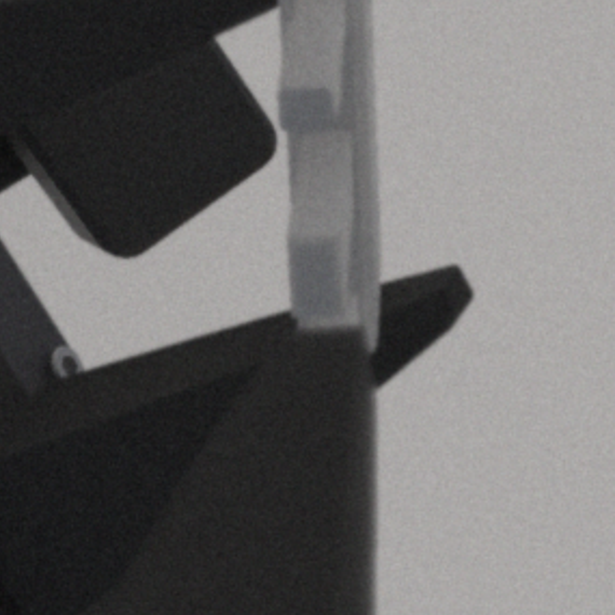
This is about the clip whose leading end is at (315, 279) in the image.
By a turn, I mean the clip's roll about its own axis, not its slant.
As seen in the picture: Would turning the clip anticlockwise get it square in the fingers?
Yes

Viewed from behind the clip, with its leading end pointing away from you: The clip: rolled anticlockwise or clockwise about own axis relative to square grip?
Anticlockwise
